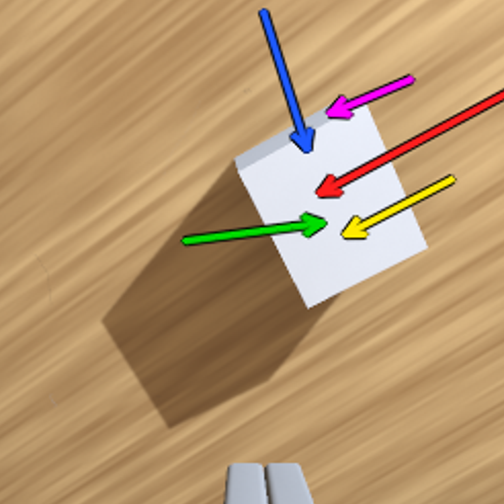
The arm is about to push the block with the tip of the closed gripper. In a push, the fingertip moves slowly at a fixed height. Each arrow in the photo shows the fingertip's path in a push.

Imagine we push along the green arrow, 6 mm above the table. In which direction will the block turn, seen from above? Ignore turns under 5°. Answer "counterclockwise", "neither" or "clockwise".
counterclockwise
